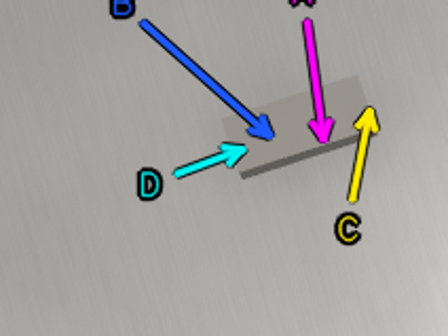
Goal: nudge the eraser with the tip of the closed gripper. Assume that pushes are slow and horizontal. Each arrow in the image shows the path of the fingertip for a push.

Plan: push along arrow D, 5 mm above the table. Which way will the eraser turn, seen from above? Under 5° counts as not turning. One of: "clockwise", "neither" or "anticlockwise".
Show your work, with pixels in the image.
The push goes from (177, 173) to (242, 149).
In the image, it goes mostly right.
The center of mass is at (299, 127).
The push's line passes through the center of mass.
Pushing right, through the center of mass, slides it with almost no turn.
Answer: neither
